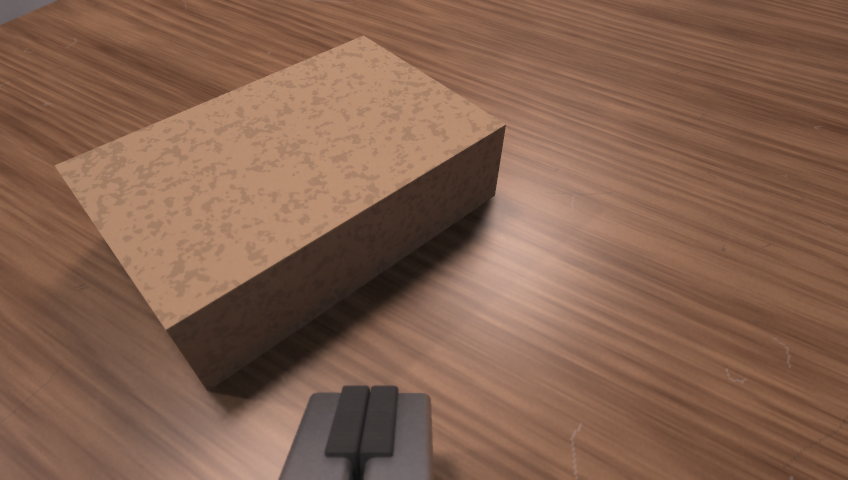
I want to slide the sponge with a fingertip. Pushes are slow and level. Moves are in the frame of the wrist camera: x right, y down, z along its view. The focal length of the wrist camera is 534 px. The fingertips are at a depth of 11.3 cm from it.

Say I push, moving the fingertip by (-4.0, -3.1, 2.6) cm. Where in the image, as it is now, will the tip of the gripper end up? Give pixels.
(226, 269)

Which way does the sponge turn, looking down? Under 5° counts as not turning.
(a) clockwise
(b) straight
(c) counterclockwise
a
